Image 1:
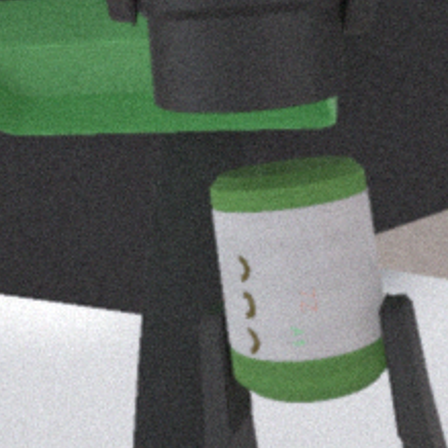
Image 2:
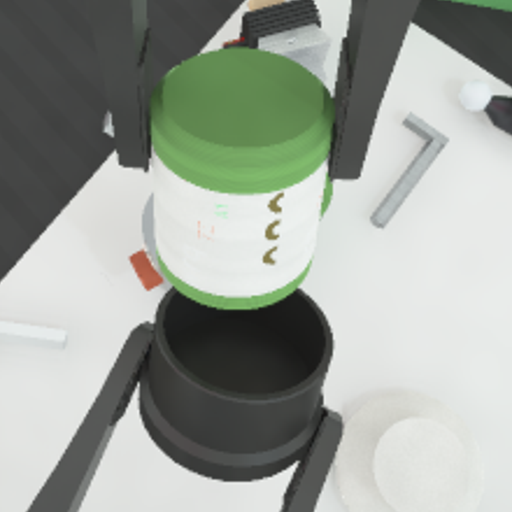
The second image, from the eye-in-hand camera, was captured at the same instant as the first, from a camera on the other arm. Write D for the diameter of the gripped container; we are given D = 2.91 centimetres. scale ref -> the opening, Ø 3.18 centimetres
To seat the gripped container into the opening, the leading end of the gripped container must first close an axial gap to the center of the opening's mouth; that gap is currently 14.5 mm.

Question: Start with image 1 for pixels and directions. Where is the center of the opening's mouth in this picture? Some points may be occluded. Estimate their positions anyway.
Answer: (249, 95)
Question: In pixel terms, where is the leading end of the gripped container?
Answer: (284, 166)
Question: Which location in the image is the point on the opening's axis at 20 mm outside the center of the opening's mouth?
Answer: (258, 201)
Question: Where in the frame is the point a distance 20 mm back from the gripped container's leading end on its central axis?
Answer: (300, 274)
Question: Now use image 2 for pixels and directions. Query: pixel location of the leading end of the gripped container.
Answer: (234, 253)
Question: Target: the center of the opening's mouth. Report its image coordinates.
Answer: (244, 327)
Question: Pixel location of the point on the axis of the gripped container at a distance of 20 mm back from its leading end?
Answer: (238, 176)
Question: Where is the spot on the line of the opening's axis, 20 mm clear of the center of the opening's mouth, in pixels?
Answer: (261, 251)
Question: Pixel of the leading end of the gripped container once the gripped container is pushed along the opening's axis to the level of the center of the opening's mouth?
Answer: (223, 307)
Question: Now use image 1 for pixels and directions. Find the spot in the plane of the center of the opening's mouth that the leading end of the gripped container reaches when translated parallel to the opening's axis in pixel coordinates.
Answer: (278, 90)
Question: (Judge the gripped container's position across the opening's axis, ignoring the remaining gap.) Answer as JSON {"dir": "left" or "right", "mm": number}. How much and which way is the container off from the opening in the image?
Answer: {"dir": "right", "mm": 5.5}
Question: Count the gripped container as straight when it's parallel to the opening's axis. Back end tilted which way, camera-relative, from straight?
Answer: Toward the camera.
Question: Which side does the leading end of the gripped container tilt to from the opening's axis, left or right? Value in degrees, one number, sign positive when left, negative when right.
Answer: 3
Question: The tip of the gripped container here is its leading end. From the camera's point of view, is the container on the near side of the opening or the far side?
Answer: The far side.
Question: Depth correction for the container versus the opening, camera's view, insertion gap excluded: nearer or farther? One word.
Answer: nearer
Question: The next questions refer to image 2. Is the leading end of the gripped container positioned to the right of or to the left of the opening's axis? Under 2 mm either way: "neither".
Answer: left
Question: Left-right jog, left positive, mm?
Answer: -4.9 mm
